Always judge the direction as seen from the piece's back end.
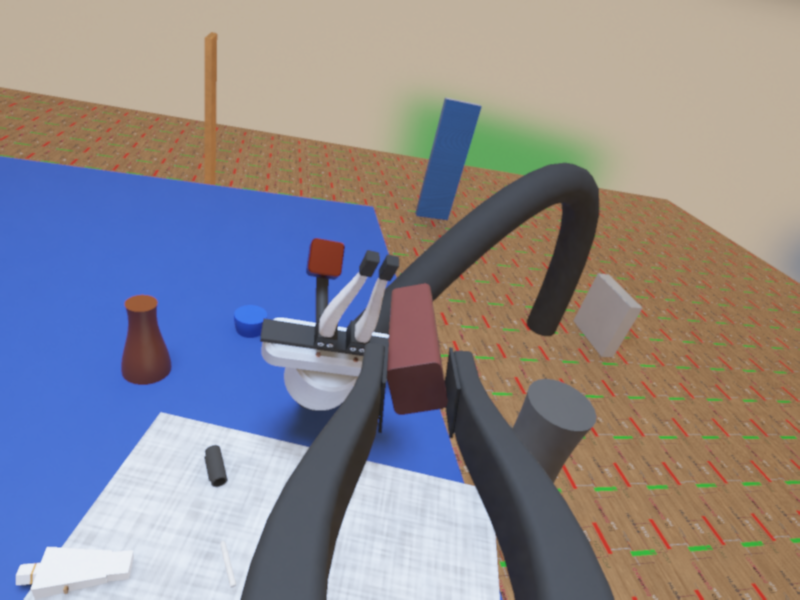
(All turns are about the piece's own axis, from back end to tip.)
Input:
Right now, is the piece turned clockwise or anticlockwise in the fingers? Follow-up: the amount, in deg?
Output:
15.5° anticlockwise
